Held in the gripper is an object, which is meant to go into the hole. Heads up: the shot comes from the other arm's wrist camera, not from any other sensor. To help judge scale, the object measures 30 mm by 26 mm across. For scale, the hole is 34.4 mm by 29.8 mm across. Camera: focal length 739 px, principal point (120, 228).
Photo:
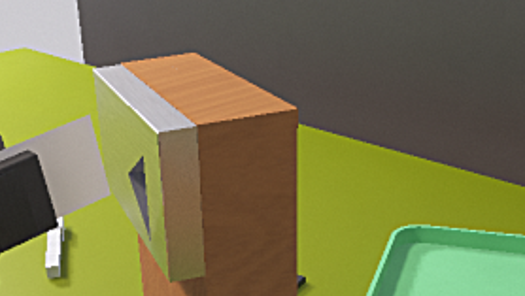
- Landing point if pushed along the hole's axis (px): (139, 141)
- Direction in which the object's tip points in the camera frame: [0.84, -0.41, 0.35]

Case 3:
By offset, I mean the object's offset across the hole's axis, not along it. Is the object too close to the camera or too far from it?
Too close
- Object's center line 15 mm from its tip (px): (51, 166)
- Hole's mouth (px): (140, 190)

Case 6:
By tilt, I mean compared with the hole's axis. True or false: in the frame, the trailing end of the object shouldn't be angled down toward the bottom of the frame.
True
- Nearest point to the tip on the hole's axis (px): (92, 199)

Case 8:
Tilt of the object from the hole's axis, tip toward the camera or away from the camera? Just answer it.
Away

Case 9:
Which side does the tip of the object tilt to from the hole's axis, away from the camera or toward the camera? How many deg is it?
Away, 12.8°
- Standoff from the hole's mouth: 18 mm
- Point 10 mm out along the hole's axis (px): (114, 195)
